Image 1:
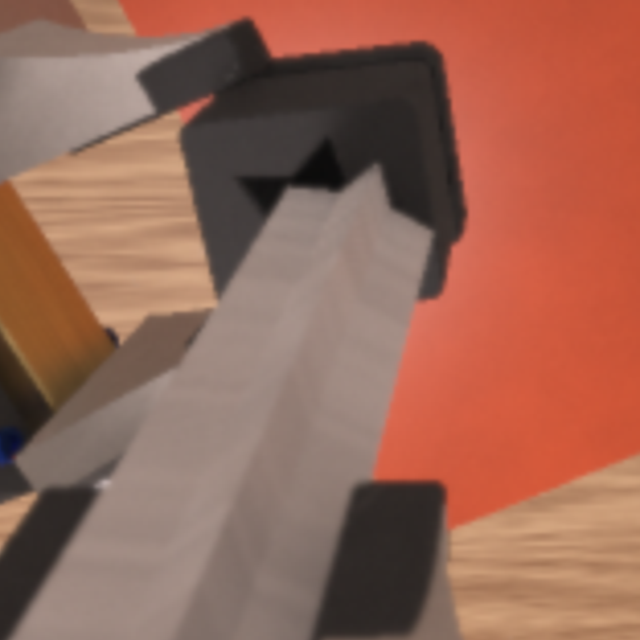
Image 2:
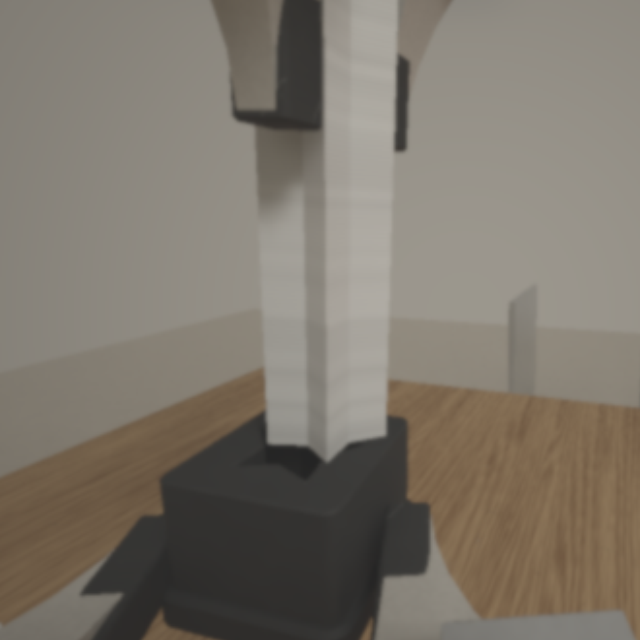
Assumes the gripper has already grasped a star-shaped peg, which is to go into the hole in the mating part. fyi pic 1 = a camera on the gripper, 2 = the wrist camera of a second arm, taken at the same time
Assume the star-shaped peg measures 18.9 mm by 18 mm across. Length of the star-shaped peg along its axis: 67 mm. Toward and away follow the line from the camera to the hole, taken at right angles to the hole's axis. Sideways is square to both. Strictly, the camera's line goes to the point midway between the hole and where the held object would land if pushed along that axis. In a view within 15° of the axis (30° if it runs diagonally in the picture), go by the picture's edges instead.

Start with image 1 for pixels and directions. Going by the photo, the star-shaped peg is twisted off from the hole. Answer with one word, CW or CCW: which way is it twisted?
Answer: CW
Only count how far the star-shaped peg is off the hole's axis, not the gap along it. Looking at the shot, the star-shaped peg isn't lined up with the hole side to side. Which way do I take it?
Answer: Left
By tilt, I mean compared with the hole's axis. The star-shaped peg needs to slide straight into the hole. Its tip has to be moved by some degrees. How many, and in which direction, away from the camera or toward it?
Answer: 3 degrees, away from the camera.
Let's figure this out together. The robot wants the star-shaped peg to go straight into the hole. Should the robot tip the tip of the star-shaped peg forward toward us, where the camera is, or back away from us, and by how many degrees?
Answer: Back away from us, 3 degrees.
